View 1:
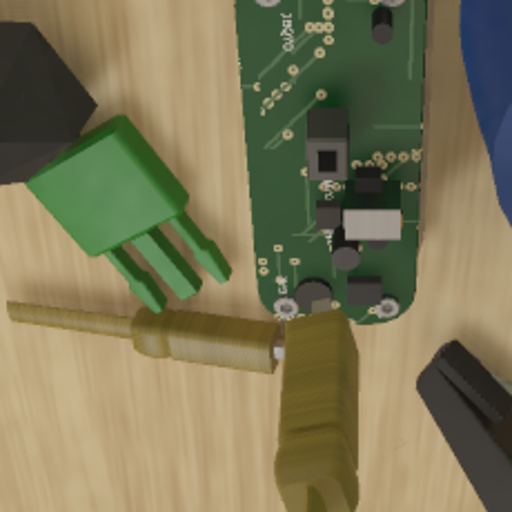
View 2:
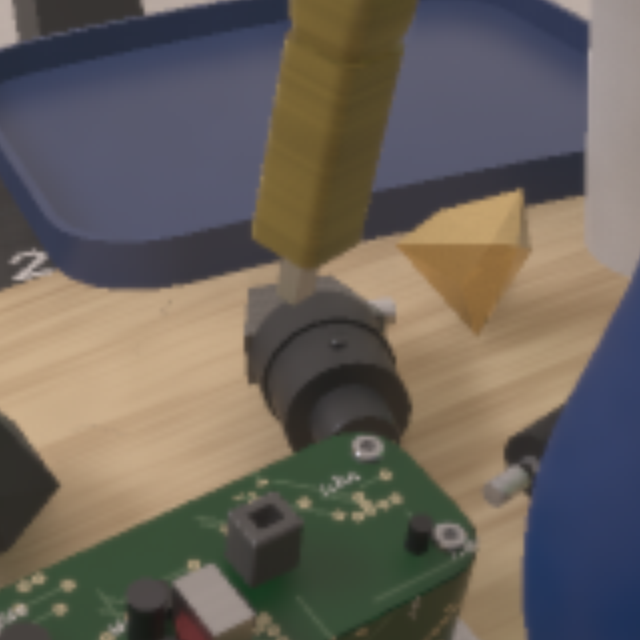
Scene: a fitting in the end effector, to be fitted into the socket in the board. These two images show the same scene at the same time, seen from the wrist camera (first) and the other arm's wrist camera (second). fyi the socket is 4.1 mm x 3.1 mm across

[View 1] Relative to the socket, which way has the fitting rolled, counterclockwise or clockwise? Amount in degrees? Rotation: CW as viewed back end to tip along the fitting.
Unclear from this view: probably between 7 deg clockwise and 21 deg counterclockwise. I'd look again from closer, or from another side.

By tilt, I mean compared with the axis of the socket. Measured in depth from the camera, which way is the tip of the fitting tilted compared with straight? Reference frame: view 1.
Away from the camera

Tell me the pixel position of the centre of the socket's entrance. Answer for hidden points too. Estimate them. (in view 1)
[327, 161]

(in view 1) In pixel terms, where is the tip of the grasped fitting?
[324, 308]

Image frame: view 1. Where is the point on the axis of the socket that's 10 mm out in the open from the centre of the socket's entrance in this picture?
[326, 197]

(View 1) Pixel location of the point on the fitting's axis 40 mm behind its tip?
[316, 493]

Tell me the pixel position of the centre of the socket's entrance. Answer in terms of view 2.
[266, 516]

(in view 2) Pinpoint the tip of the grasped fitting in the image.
[294, 295]

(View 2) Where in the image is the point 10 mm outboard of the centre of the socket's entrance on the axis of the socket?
[271, 464]

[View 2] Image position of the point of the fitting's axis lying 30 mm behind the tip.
[341, 62]

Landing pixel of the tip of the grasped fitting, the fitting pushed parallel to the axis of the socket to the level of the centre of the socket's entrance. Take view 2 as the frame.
[270, 515]

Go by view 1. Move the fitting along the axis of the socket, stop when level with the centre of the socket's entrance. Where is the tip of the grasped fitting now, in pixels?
[328, 157]

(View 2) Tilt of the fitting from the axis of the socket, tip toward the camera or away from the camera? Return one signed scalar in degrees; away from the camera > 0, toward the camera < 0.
-3

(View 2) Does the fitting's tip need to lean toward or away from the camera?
It needs to lean away from the camera.
